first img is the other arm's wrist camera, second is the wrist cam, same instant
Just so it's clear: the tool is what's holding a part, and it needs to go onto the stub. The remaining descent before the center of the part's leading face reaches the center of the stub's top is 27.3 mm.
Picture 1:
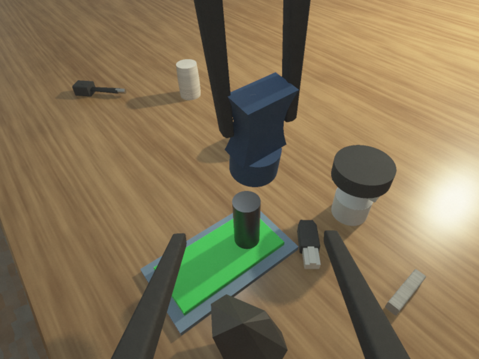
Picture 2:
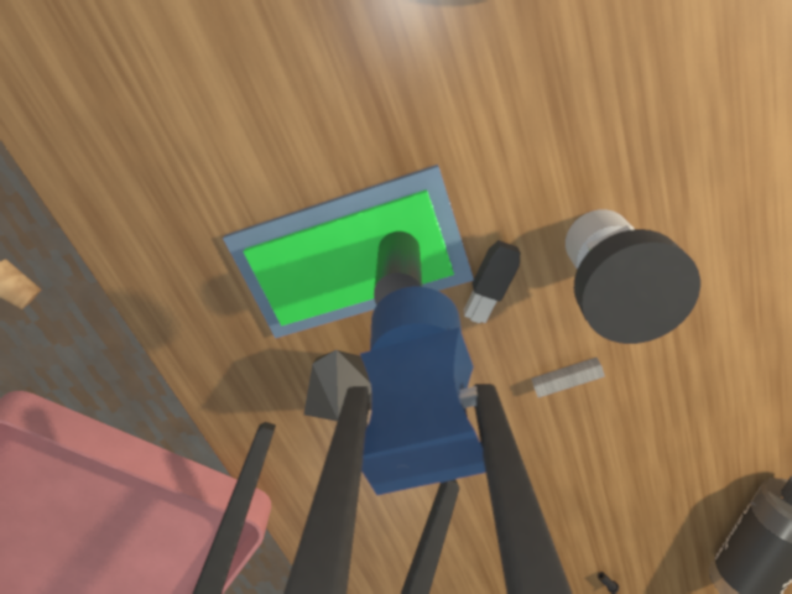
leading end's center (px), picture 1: (253, 168)
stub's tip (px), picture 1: (246, 201)
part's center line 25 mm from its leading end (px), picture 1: (256, 142)
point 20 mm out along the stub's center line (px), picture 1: (246, 181)
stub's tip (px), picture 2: (398, 295)
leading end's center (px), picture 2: (415, 321)
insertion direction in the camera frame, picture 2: [0.01, -0.48, 0.88]
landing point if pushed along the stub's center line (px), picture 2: (414, 287)
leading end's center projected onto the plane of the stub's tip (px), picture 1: (253, 195)

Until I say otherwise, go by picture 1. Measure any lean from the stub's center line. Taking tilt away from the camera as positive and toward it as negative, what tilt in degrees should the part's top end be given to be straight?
+8°

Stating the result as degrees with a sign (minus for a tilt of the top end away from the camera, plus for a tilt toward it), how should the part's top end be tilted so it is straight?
-8°

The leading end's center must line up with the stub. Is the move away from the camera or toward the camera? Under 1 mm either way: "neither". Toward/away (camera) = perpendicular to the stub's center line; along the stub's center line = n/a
toward

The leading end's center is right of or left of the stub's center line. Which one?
right
